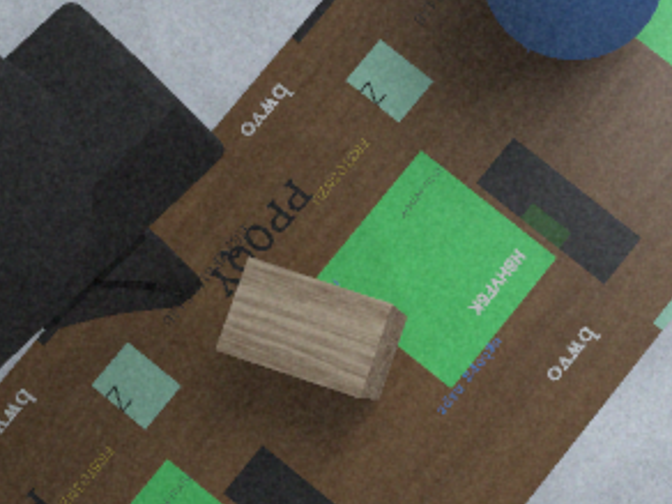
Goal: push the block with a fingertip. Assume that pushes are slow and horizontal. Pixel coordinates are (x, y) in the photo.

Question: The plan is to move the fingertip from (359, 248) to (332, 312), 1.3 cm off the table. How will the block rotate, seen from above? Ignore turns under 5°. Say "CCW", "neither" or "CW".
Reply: neither
